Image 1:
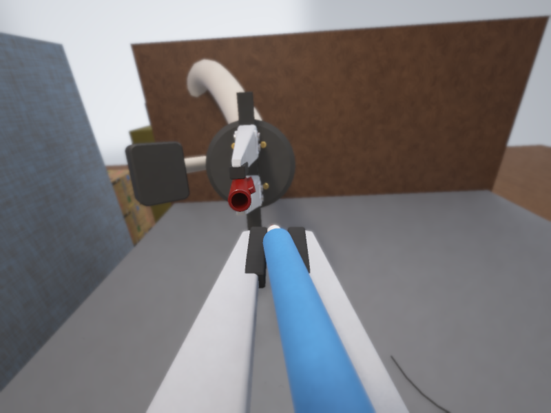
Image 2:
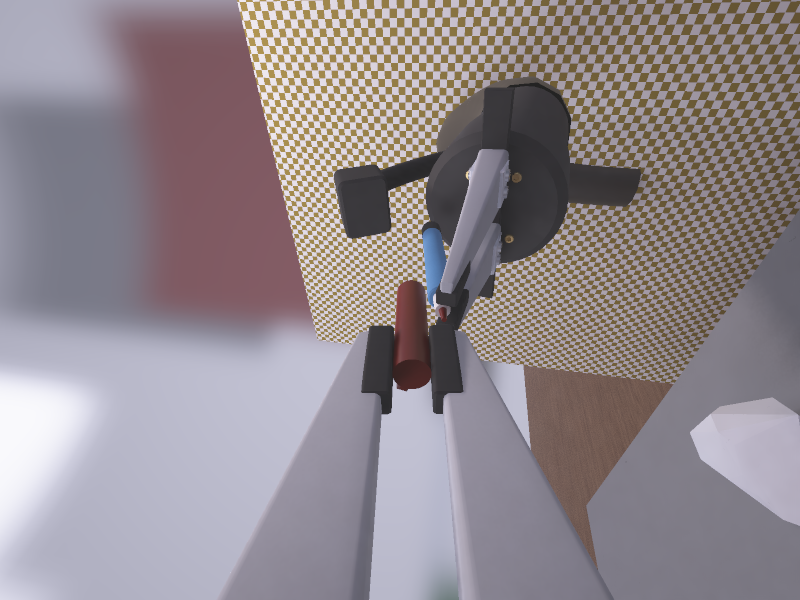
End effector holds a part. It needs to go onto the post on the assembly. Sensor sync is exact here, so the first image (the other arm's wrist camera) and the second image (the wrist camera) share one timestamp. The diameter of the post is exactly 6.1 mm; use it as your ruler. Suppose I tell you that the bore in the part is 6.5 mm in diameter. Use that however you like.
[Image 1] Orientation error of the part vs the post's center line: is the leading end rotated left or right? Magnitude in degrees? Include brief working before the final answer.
Leading end at (239, 200)
30 mm back along its center line: (240, 186)
If it were straight, that would be at (240, 186)
The difference has a component of 0.0 px left
At about 2.01 px/mm, that's 0.0 / 2.01 = 0.0 mm
Its tail end leans asin(0.0 / 30) = 0° that way
Answer: 0°
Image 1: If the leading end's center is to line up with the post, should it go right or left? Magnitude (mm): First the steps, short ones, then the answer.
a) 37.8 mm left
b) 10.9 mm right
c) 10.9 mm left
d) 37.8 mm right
Leading end at (239, 200), post at (272, 226)
Gap along the axis ≈ 2.0 mm
Pushed straight on, it lands at (239, 202)
Its miss has a component of 28.1 px left
Scale that way ≈ 2.58 px/mm
Offset = 28.1 / 2.58 = 10.9 mm
Answer: b
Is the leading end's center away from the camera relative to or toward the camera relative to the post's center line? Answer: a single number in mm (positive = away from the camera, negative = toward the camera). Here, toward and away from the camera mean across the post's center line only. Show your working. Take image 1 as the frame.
Image 1: leading end at (239, 200), post at (272, 226)
Image 2: leading end at (411, 292), post at (444, 319)
Let g be the gap along the axis, d the offset away from image 1's camera, and s the offset to the right in image 1
s ≈ -10.9 mm
In image 1 it looks 13.5 mm out along the axis: 0.35 g - 0.92 d - 0.14 s = 13.5
In image 2 it looks -10.2 mm out along the axis: 0.56 g + 0.21 d + 0.8 s = -10.2
Solving: g = 2.0 mm, d = -12.3 mm
Answer: -12.3
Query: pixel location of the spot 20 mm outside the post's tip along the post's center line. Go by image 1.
(267, 212)
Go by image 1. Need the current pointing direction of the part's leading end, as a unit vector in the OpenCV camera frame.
[0.13, 0.26, -0.96]
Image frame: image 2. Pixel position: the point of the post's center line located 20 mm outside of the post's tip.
(449, 357)
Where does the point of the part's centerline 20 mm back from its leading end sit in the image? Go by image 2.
(411, 328)
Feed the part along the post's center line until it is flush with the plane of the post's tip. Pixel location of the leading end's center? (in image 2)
(411, 289)
